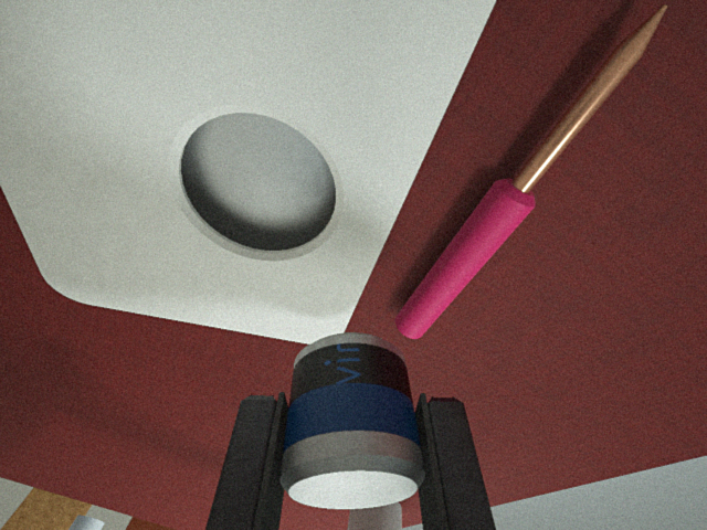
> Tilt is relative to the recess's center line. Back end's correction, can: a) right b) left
b
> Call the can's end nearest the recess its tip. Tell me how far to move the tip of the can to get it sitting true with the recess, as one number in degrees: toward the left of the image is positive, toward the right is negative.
-2°
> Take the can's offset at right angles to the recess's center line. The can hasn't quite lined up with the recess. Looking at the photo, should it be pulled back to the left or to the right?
It should be pulled back to the left.
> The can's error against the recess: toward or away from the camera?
Away
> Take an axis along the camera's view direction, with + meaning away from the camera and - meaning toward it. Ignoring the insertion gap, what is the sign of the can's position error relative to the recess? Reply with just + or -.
+
